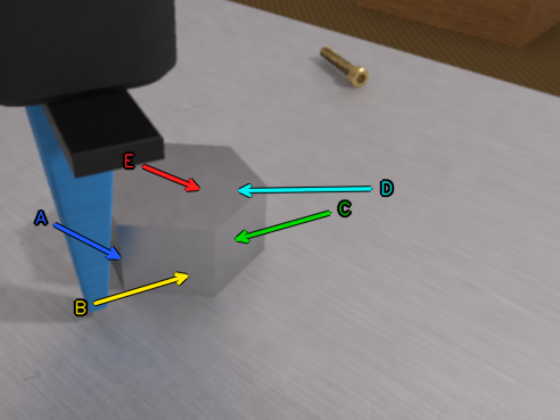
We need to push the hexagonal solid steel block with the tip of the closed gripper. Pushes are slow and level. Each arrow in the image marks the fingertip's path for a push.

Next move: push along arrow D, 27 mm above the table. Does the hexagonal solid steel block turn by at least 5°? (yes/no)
no
